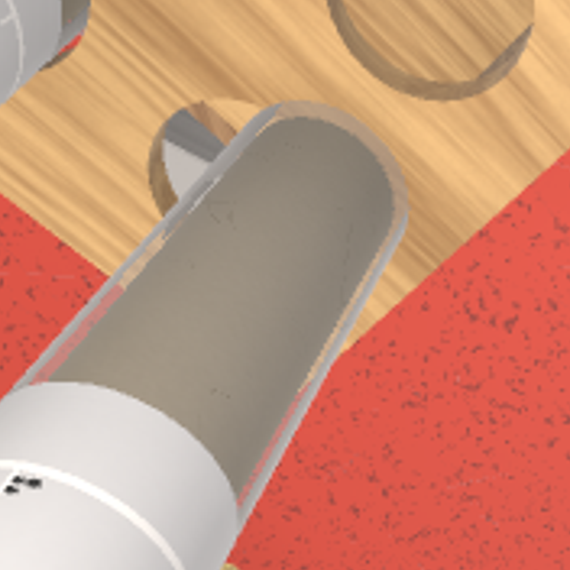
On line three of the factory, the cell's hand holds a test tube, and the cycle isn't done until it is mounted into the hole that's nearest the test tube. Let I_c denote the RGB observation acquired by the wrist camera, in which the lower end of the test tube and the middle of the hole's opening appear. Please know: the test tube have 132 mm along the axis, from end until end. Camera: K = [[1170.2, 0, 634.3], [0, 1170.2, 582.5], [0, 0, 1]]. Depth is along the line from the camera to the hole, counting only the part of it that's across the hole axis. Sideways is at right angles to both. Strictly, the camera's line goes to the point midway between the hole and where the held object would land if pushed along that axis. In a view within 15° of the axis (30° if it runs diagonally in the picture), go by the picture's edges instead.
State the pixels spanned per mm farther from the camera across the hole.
6.3
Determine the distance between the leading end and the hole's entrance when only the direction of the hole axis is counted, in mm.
2.9 mm
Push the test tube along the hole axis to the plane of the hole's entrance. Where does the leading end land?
(328,178)
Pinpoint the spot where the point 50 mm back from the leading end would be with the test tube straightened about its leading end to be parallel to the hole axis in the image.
(216,398)
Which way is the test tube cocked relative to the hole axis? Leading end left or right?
right
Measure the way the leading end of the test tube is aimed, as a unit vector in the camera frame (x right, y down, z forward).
[0.11, -0.68, 0.72]
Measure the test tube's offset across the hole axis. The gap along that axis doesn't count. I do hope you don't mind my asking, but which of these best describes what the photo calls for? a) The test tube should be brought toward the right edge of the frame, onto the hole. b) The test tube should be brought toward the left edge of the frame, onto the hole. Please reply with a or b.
b
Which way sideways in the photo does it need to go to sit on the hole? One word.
left
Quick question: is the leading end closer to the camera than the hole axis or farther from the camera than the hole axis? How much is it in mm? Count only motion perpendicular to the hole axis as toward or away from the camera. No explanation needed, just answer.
closer, 9.1 mm
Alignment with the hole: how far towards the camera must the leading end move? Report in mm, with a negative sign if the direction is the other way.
-9.1
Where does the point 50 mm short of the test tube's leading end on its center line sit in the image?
(176,397)
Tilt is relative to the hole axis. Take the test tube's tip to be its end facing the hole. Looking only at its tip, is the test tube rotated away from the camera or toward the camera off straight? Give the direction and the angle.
Toward the camera, 3°
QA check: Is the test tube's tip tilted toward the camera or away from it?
The tip is tilted 3° toward the camera.
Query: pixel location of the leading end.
(323,187)
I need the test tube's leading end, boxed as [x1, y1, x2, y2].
[244, 106, 401, 260]
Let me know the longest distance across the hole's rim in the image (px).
206 px
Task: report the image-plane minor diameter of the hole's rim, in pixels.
160 px
